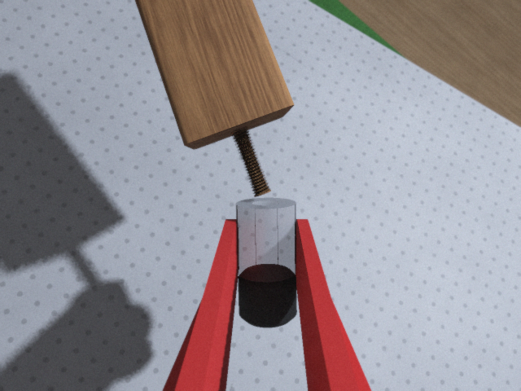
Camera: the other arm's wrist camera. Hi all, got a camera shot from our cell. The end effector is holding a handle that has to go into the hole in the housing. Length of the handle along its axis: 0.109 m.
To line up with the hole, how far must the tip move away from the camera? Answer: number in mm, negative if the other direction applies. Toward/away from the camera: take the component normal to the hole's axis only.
-1
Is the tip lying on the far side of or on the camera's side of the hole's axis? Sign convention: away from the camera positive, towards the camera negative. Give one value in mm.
1
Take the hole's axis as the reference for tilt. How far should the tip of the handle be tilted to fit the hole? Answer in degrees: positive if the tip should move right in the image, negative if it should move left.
-19°
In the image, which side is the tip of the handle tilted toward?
Right
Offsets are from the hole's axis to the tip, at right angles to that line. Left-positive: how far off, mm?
1 mm
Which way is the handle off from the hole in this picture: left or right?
left
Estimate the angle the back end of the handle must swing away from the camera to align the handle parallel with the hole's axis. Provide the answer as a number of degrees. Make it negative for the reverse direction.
-5
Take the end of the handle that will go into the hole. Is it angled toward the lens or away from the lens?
Toward the lens
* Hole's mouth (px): (265, 202)
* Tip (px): (262, 193)
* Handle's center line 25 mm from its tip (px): (235, 118)
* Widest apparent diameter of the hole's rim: 23 px
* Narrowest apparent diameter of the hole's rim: 4 px
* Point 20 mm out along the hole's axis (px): (264, 138)
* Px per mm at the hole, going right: 3.2
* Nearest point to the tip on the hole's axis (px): (265, 194)
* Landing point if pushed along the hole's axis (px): (262, 202)
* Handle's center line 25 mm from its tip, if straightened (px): (261, 113)
